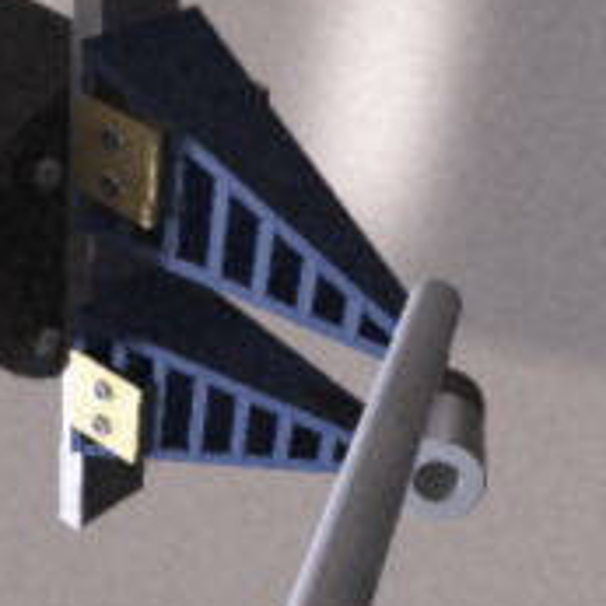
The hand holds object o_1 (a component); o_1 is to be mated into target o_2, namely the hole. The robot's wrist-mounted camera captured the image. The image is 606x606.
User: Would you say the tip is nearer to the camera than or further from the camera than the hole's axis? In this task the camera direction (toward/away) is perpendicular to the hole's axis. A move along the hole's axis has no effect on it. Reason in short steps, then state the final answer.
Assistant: Tip at (435, 304), hole at (437, 481)
Gap along the axis ≈ 0.6 mm
Pushed straight in, it lands at (435, 302)
Its miss has a component of 179.1 px nearer to the camera
Scale that way ≈ 5.86 px/mm
Offset = 179.1 / 5.86 = 30.6 mm
=> nearer
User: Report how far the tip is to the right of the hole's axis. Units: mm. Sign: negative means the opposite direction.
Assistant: -1.2
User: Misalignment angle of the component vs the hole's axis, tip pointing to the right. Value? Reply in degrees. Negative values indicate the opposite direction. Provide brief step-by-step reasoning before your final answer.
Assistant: Tip at (435, 304)
50 mm back along its center line: (370, 490)
If it were straight, that would be at (426, 512)
The difference has a component of 56.5 px to the left
At about 9.18 px/mm, that's 56.5 / 9.18 = 6.2 mm
Its back end leans asin(6.2 / 50) = 7° that way, so its tip points to the right
=> 7
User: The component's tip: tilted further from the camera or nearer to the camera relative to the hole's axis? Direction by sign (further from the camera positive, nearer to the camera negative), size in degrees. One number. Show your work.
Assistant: Tip at (435, 304)
50 mm back along its center line: (370, 490)
If it were straight, that would be at (426, 512)
The difference has a component of 17.1 px nearer to the camera
At about 7.49 px/mm, that's 17.1 / 7.49 = 2.3 mm
Its back end leans asin(2.3 / 50) = 3° that way, so its tip points further from the camera
=> 3
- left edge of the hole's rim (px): (411, 480)
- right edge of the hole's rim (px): (462, 482)
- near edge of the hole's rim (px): (437, 460)
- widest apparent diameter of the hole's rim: 50 px
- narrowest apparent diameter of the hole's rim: 41 px
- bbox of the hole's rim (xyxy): [412, 460, 462, 502]
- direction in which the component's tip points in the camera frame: [0.14, -0.52, 0.84]
